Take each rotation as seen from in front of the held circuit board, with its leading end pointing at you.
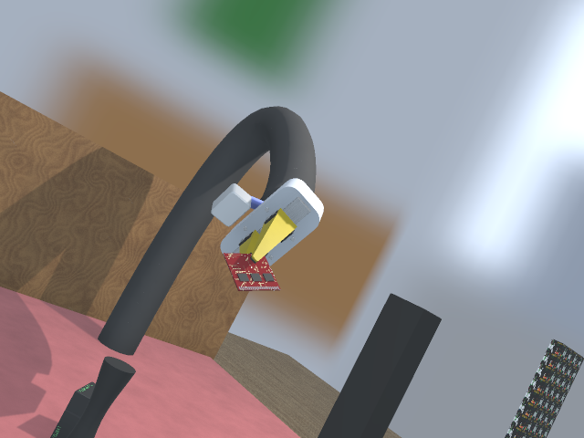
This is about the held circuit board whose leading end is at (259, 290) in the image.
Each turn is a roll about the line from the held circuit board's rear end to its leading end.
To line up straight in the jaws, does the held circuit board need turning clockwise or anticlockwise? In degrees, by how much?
24.6 degrees clockwise
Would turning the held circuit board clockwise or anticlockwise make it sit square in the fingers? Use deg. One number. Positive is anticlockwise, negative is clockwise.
-24.6
